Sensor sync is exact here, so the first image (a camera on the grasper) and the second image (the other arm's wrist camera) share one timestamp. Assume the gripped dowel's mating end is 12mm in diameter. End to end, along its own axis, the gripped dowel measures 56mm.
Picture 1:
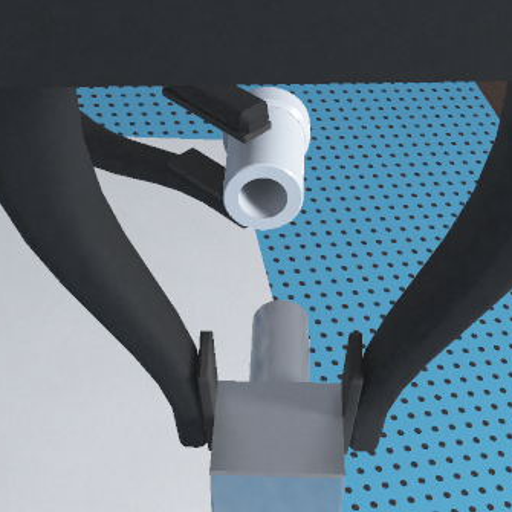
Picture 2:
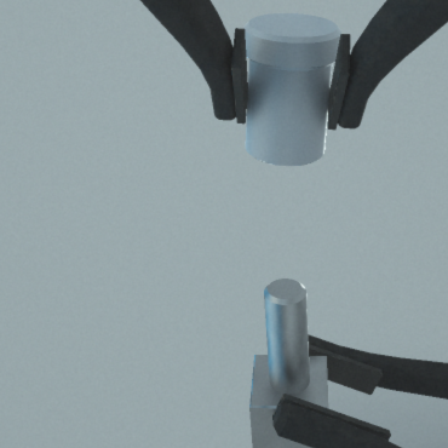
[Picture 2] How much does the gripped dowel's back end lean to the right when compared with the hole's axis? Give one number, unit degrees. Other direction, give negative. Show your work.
Leading end at (284, 288)
30 mm back along its center line: (289, 373)
If it were straight, that would be at (278, 373)
The difference has a component of 10.3 px to the right
At about 3.4 px/mm, that's 10.3 / 3.4 = 3.0 mm
Its back end leans asin(3.0 / 30) = 6° that way, so its leading end points to the left
Answer: 6
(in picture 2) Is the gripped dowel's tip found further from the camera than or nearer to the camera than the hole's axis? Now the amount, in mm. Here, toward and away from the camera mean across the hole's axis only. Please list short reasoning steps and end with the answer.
Picture 2: leading end at (284, 288), hole at (284, 149)
Picture 1: leading end at (280, 319), hole at (262, 198)
Let g be the gap along the axis, d the offset away from picture 2's camera, and s the offset to the right in picture 2
s ≈ 2.6 mm
In picture 2 it looks 39.2 mm out along the axis: 0.91 g - 0.42 d = 39.2
In picture 1 it looks 5.3 mm across the axis (right is positive): 1.0 d - 0.05 s = 5.3
Solving: g = 45.6 mm, d = 5.4 mm
Answer: further, 5.4 mm
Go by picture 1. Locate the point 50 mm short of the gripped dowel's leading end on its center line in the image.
(276, 492)
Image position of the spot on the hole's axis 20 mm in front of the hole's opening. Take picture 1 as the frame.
(260, 251)
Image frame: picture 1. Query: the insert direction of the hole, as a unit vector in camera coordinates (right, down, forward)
[0.09, -0.78, 0.63]
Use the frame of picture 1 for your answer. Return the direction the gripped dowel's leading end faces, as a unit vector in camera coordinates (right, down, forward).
[0.09, -0.71, 0.70]
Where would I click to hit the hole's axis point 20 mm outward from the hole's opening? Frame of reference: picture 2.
(280, 218)
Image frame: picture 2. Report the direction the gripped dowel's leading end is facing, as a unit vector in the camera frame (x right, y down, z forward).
[-0.08, -0.93, -0.37]
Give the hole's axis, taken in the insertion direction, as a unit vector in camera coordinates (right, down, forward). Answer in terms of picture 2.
[0.02, -0.93, -0.38]
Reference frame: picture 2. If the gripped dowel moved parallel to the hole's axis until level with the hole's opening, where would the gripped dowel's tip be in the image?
(295, 141)
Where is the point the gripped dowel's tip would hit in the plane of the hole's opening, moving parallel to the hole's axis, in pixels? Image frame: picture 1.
(284, 189)
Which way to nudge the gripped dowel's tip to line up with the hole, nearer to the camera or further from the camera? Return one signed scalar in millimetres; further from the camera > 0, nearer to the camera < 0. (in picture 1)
2.7
